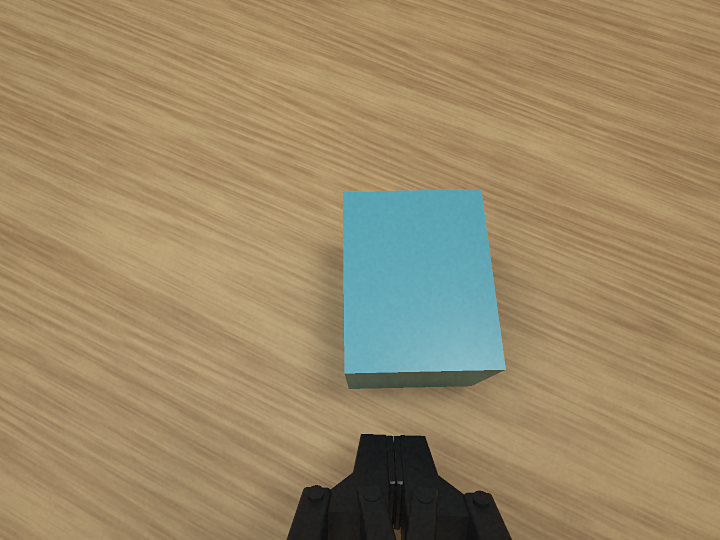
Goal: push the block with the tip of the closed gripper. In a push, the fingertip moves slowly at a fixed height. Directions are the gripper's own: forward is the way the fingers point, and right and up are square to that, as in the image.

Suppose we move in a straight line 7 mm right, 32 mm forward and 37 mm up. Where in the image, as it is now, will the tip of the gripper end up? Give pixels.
(411, 315)

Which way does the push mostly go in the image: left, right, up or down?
up

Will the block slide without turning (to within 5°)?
Yes.

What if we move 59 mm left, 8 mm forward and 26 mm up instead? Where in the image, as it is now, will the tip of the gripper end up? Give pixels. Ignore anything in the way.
(216, 372)
